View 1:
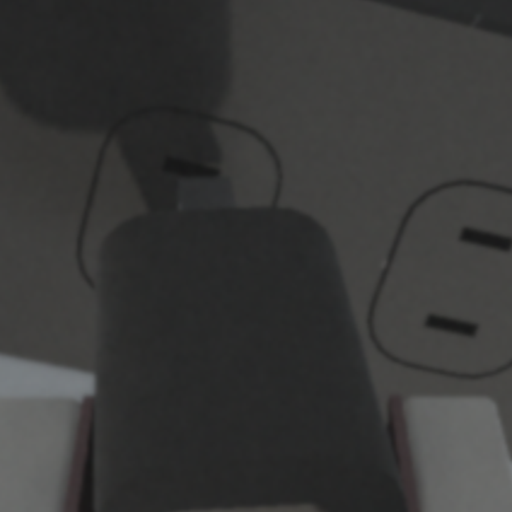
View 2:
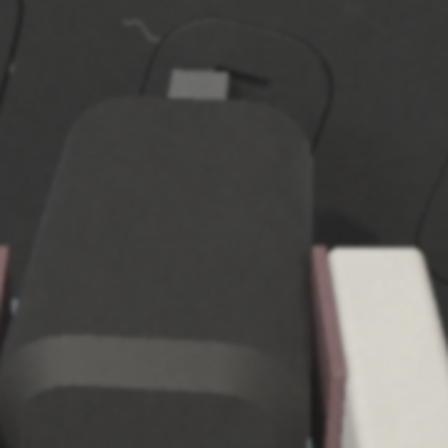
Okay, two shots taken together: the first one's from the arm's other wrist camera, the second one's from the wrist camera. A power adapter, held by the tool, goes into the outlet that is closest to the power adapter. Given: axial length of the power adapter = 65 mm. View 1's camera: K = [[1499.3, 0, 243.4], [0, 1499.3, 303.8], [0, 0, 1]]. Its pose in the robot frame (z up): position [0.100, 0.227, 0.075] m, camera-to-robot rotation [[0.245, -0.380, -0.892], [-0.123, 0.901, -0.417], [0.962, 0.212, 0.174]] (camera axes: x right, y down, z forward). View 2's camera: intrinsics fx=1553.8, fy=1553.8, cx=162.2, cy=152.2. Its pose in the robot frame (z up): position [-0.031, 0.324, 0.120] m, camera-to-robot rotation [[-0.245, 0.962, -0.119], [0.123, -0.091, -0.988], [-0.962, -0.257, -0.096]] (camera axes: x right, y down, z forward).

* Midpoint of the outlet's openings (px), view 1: [178, 216]
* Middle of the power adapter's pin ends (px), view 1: [204, 229]
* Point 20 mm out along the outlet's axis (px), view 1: [178, 301]
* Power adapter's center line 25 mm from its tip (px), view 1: [219, 343]
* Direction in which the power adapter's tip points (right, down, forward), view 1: [-0.09, -0.52, 0.85]
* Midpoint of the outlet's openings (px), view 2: [226, 126]
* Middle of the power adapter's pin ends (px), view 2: [200, 124]
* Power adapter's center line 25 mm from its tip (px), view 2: [184, 235]
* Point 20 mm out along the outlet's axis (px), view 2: [225, 214]
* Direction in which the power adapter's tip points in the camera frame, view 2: [0.09, -0.47, 0.88]
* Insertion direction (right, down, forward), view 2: [0.04, -0.49, 0.87]
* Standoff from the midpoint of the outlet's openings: 2 mm
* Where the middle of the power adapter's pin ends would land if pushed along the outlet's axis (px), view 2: [200, 118]
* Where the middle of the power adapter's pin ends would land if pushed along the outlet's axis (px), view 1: [204, 223]

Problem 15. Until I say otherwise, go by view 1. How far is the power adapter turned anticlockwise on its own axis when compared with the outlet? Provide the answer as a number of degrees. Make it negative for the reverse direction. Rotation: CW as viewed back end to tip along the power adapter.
16

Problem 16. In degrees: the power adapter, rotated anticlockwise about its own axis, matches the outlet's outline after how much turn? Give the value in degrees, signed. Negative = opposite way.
-16

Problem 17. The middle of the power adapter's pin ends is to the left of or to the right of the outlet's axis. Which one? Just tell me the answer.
Right

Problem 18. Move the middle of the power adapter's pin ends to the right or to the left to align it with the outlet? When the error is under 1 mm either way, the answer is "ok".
Left

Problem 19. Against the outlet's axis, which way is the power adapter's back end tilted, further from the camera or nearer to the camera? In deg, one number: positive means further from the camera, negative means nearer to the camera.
1

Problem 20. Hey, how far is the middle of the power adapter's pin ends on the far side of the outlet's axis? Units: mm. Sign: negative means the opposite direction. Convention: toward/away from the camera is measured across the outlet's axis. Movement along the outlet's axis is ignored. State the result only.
1

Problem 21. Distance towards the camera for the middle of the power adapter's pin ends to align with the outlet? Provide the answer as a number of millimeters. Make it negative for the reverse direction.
1

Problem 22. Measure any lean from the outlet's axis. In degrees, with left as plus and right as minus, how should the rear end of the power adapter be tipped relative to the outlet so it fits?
+3°

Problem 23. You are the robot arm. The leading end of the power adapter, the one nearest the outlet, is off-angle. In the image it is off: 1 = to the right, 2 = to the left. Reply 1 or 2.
2
